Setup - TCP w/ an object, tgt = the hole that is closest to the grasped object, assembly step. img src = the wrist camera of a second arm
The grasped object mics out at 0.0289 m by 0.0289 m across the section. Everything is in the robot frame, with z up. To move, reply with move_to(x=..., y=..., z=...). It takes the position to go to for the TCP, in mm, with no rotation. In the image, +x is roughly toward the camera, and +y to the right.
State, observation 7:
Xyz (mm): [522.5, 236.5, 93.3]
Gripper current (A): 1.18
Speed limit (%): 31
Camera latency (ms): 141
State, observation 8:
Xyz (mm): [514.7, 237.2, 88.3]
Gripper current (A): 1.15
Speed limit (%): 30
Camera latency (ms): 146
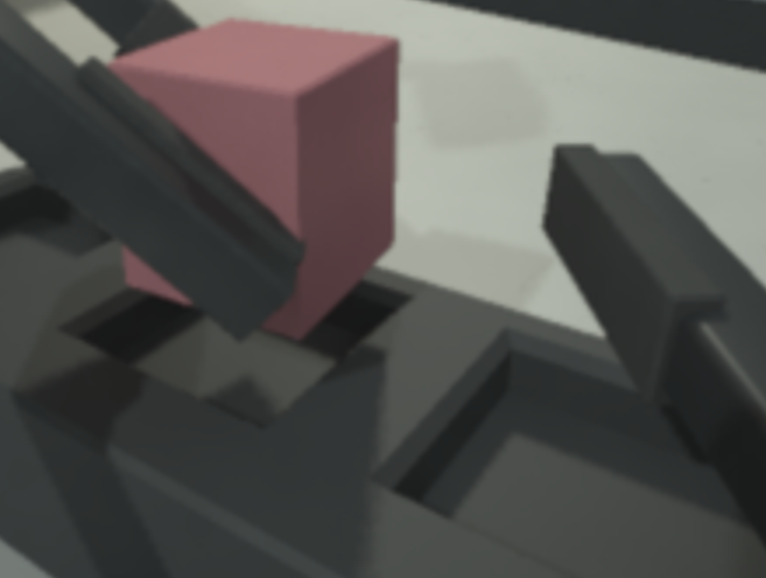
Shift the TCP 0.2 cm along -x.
move_to(x=512.7, y=237.2, z=88.3)
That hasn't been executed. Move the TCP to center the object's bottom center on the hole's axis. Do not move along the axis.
move_to(x=512.0, y=233.0, z=88.3)
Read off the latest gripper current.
1.15 A
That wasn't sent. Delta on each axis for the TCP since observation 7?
[-7.8, 0.7, -5.0]
